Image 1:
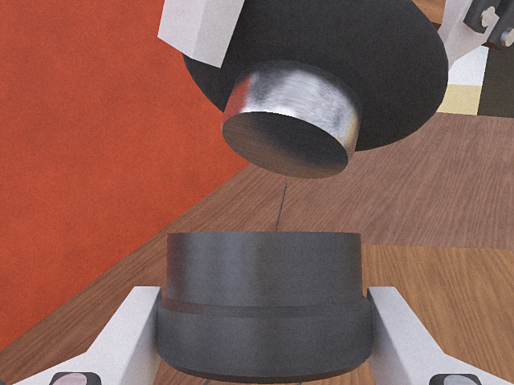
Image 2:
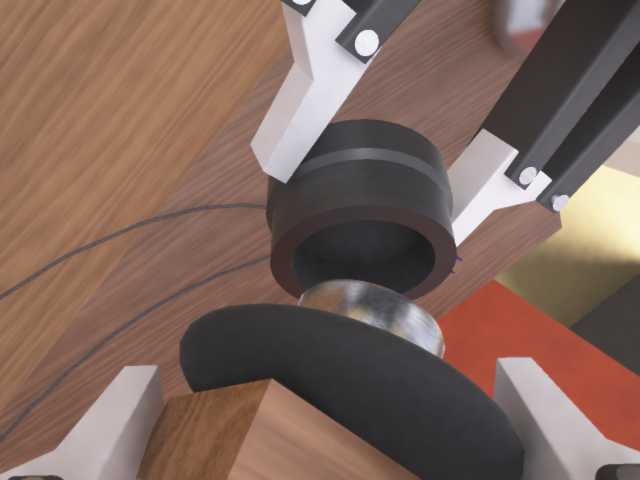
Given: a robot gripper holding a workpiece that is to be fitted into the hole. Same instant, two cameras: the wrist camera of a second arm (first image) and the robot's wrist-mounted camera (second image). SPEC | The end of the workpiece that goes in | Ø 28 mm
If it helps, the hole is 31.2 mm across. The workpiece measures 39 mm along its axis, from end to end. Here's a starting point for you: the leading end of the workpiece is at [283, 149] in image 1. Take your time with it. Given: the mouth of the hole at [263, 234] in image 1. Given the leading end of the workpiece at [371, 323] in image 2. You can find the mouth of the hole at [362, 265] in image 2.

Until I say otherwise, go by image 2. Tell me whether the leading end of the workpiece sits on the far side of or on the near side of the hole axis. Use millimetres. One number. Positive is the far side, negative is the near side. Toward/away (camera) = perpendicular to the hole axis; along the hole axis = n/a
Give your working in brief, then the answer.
Image 2: leading end at [371, 323], hole at [362, 265]
Image 1: leading end at [283, 149], hole at [263, 234]
Let g be the gap along the axis, d the offset away from image 2's camera, and s the offset to the right in image 2
s ≈ 0.7 mm
In image 2 it looks 10.8 mm out along the axis: 0.83 g + 0.56 d = 10.8
In image 1 it looks 4.1 mm across the axis (right is positive): -0.73 d - 0.68 s = 4.1
Solving: g = 17.2 mm, d = -6.3 mm
Final answer: -6.3
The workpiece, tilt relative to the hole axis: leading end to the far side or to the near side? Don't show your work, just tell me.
Far side
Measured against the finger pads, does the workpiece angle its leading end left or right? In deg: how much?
Right, 21°
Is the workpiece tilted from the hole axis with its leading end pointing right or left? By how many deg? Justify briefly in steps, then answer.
Leading end at [371, 323]
20 mm back along its center line: [335, 424]
If it were straight, that would be at [379, 432]
The difference has a component of 43.4 px left
At about 6.11 px/mm, that's 43.4 / 6.11 = 7.1 mm
Its tail end leans asin(7.1 / 20) = 21° that way, so its leading end points right
Final answer: Right, 21°
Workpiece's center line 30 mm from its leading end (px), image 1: [317, 36]
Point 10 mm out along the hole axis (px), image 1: [263, 187]
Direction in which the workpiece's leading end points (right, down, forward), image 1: [-0.28, 0.90, -0.34]
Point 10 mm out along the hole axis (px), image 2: [365, 305]
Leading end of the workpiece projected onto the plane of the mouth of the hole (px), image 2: [364, 248]
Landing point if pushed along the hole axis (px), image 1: [284, 233]
